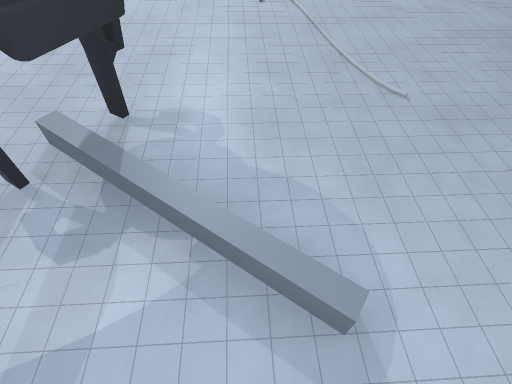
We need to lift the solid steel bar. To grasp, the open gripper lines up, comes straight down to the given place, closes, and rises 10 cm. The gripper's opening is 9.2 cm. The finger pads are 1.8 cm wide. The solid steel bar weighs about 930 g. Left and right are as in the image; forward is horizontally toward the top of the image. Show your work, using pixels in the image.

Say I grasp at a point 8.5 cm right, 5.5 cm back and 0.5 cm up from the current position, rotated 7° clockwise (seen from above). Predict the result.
Open fingertips: (105, 234) and (205, 155)
Their height above the table: 1.2 cm
Way in: clear.
The fingers overlap it by 1.2 cm from their tips.
Width at the pads: 1.8 cm
Once gripped, the pads press on it head-on.
Weight: about 930 g
Center of mass: (169, 198), 1.0 cm horizontally from the middle of where it's gripped
The pads can hold that.
Answer: It's held firmly, and lifts cleanly.
